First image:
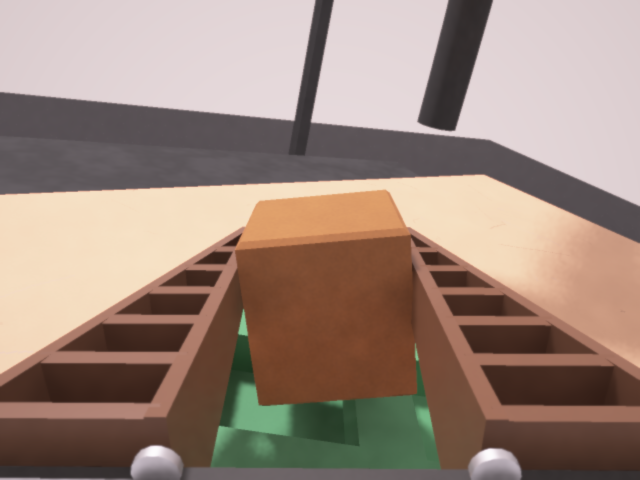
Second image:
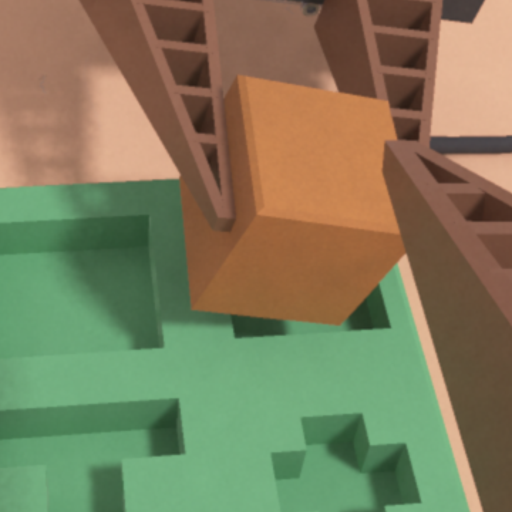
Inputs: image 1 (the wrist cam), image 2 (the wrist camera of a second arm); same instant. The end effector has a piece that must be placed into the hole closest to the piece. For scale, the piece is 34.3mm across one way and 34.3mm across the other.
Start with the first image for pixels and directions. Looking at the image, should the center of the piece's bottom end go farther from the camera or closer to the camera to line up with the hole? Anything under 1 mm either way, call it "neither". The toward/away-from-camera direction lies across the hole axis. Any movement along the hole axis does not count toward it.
Closer
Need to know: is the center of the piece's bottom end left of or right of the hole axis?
Right
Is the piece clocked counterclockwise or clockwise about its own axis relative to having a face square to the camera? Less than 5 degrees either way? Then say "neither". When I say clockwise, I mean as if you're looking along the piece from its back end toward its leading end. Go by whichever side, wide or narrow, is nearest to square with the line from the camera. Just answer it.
neither
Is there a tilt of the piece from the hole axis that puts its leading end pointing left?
No
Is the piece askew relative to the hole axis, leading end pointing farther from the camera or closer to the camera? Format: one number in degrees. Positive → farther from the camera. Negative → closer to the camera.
-3
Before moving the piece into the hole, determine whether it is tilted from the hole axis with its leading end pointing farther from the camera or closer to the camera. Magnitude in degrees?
3 degrees closer
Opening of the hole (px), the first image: (286, 383)
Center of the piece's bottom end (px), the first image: (336, 361)
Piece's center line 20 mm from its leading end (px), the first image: (329, 287)
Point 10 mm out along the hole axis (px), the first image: (293, 350)
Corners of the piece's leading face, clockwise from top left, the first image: (277, 334), (392, 325), (410, 395), (265, 406)
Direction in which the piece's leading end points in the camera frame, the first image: [0.09, 0.94, 0.32]
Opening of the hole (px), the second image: (299, 269)
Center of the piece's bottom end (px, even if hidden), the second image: (255, 252)
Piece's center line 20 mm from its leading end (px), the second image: (292, 202)
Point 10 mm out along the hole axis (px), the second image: (304, 242)
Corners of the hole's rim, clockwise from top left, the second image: (214, 214), (358, 206), (391, 328), (234, 338)
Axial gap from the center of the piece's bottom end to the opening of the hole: 8 mm
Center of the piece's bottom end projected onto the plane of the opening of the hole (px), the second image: (252, 274)
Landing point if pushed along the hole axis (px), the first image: (329, 387)
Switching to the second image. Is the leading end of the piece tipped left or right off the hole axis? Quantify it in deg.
17 degrees left
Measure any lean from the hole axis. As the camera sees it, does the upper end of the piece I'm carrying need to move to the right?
No
